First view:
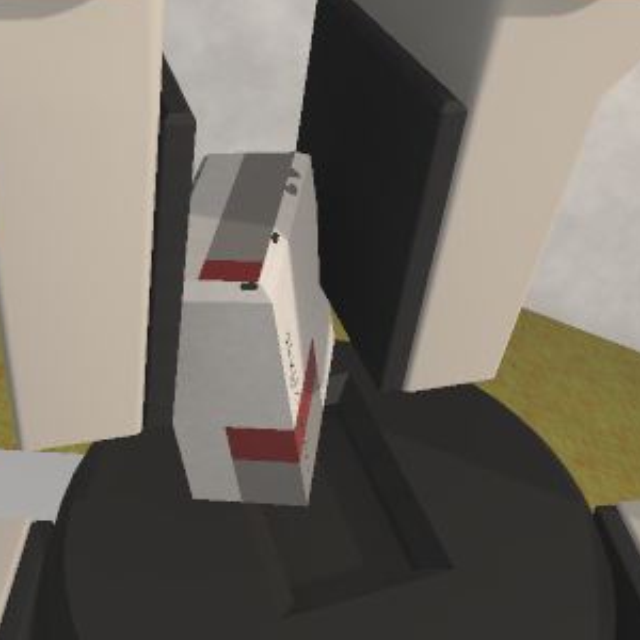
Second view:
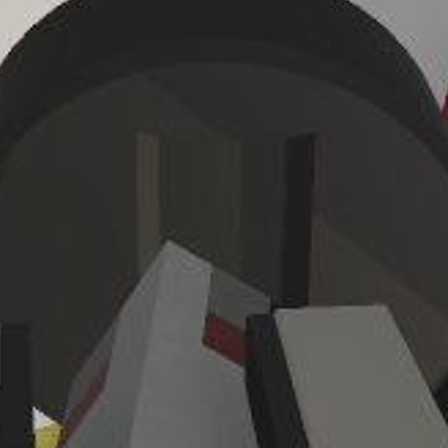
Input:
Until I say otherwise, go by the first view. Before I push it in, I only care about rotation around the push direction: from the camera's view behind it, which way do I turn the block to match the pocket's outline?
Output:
Counterclockwise

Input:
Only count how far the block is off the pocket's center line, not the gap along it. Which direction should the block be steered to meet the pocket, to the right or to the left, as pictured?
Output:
It should be steered to the right.

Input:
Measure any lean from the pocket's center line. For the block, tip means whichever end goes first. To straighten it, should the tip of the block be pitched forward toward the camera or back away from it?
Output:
The tip should be pitched forward toward the camera.

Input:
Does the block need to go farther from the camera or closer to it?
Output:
Farther from the camera, by 2.6 mm.

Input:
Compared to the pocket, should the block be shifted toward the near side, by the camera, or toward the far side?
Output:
Toward the far side, 2.6 mm.

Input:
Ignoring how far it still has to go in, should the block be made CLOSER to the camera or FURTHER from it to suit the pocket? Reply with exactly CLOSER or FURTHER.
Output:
FURTHER

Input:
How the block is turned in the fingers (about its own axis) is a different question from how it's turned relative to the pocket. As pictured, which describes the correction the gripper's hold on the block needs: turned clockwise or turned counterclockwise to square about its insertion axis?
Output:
It needs to be turned counterclockwise.

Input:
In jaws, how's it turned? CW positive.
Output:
+28°

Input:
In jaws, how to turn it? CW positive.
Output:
-28°

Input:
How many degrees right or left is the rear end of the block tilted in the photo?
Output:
9° left.
